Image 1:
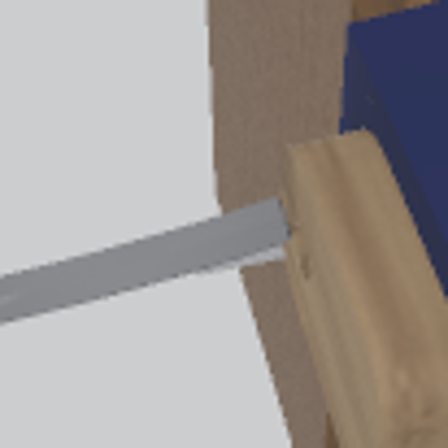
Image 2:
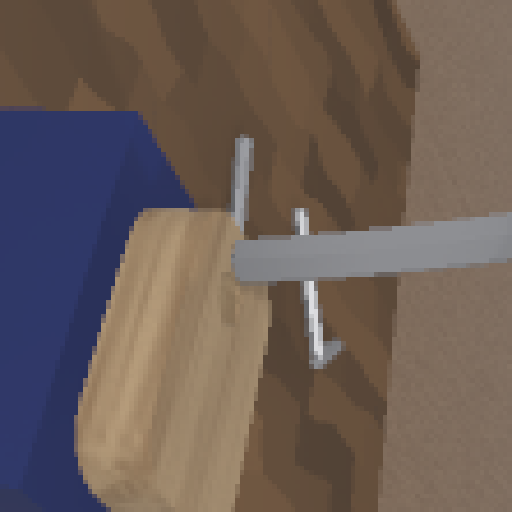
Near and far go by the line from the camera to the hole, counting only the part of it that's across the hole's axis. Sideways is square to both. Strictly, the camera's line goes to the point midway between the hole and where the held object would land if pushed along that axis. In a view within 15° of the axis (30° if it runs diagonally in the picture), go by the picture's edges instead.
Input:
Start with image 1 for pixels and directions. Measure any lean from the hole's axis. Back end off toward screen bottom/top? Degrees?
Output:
Toward screen bottom, 6°
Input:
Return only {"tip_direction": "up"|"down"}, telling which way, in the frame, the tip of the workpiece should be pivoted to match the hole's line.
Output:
{"tip_direction": "down"}
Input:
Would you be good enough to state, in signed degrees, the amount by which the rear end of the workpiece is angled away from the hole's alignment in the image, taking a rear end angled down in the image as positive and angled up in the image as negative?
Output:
+6°
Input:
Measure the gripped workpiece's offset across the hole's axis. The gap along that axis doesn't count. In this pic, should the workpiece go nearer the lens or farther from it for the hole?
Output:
Nearer
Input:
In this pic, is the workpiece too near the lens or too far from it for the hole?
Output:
Too far
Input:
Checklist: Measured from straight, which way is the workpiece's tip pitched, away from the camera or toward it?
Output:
The tip is pitched 7° toward the camera.
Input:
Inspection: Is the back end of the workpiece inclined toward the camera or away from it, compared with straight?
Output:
The back end is inclined 7° away from the camera.
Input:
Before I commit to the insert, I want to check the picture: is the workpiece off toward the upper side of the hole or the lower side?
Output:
It's off toward the upper side in the picture.
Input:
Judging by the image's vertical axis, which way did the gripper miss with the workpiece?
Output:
Up
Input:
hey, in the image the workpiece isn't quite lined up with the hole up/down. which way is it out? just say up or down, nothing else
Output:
up
